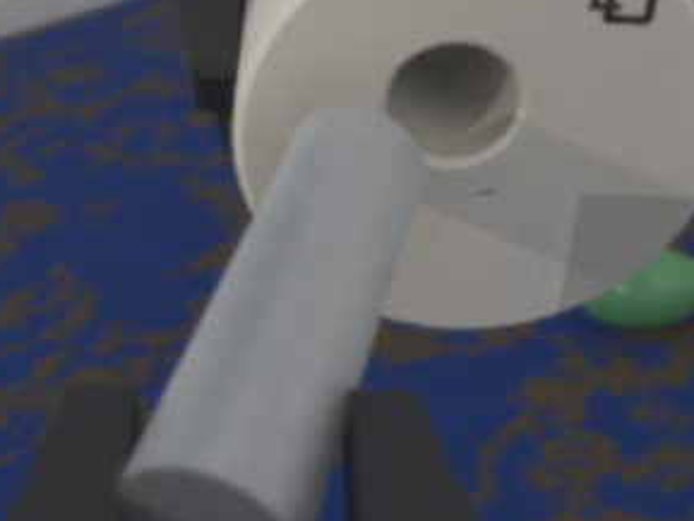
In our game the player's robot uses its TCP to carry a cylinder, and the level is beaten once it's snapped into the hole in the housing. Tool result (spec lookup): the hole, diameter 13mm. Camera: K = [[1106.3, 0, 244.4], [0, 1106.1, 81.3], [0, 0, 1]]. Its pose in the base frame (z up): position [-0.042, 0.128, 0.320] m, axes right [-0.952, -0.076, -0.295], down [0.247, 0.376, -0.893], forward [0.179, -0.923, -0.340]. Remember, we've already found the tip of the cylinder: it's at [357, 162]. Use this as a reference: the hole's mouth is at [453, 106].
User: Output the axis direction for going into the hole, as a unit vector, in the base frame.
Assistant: [0.00, -0.99, 0.12]
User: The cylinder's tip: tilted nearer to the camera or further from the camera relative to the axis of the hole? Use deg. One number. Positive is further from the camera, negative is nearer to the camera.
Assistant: -1
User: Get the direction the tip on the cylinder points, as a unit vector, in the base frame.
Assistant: [-0.29, -0.95, 0.10]
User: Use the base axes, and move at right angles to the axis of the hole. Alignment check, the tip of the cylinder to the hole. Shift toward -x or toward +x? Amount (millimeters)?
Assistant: -x, 9.8 mm
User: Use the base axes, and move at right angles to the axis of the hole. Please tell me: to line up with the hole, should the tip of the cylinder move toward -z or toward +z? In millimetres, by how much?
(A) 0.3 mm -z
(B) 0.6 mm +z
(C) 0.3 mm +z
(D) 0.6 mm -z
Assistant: D
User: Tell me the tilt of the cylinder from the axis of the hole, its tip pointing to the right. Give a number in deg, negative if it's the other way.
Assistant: 16
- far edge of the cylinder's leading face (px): [367, 216]
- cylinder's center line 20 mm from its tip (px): [298, 307]
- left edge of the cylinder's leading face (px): [293, 161]
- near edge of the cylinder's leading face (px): [346, 105]
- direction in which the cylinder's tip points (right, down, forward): [0.32, -0.52, 0.80]
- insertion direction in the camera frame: [0.04, -0.48, 0.88]
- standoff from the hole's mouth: 6.8 mm
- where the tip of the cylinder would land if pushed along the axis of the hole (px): [354, 125]
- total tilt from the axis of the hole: 16°
